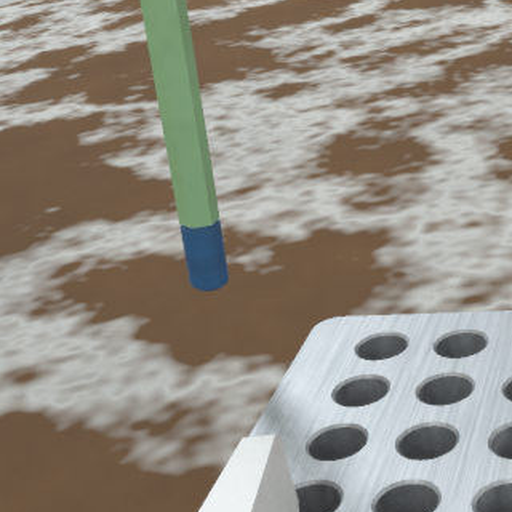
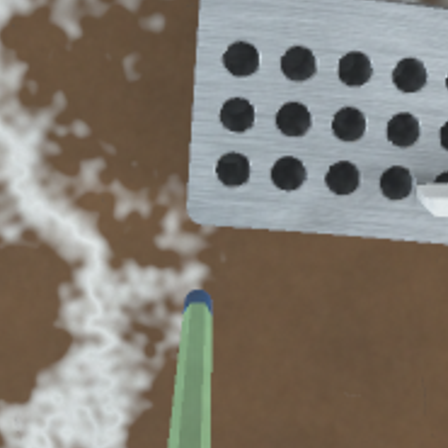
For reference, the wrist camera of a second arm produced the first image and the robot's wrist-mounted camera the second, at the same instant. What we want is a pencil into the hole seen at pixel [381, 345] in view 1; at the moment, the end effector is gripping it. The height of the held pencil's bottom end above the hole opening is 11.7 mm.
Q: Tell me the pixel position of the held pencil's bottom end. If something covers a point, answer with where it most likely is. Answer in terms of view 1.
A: (210, 284)
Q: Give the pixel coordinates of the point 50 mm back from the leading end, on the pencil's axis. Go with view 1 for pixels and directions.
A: (171, 51)
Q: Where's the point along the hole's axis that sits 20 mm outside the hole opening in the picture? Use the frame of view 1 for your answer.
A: (364, 259)
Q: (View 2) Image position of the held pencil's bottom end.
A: (198, 301)
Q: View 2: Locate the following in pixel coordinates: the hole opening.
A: (233, 170)
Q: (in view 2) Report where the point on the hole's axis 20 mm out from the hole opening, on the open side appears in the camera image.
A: (235, 186)
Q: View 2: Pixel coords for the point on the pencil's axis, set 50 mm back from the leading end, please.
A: (195, 353)
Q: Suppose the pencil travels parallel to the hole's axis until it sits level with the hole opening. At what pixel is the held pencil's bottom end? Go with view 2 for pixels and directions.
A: (198, 288)
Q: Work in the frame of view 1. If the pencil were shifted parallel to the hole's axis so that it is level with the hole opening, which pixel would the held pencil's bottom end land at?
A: (223, 331)
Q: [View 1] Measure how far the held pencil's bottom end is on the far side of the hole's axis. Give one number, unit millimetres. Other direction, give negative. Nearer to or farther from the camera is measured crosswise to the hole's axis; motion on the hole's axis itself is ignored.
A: 23.2
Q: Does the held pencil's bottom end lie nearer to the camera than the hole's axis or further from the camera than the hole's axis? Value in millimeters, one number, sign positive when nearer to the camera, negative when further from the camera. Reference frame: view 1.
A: -23.2
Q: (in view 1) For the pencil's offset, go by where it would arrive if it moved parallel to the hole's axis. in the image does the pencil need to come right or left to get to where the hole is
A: right
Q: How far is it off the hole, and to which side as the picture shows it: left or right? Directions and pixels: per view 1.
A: 31.5 mm to the left
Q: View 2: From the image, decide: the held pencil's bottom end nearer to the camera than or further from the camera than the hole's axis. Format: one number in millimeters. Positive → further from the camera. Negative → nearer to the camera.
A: 37.0
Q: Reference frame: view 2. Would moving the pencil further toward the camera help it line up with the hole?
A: Yes
